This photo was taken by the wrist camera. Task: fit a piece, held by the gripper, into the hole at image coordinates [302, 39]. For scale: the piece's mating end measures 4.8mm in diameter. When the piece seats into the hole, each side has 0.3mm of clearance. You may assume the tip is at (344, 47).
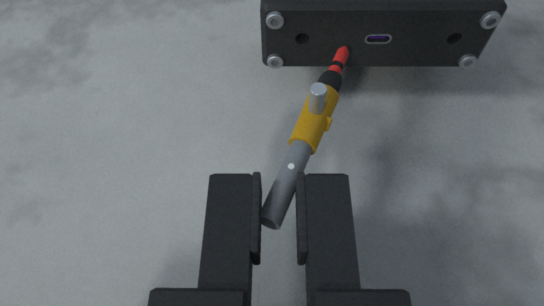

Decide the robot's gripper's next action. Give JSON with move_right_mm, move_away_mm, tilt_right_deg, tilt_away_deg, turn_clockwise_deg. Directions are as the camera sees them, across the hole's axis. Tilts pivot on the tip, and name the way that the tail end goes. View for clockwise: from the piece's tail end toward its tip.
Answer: {"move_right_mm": -15.9, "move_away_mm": -5.1, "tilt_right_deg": 22, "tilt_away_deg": 1, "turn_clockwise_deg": 0}

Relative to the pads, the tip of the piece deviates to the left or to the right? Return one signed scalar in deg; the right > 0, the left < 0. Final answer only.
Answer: +22
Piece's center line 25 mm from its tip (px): (324, 94)
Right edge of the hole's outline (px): (309, 38)
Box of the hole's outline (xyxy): [295, 33, 309, 44]
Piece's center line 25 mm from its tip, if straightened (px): (351, 96)
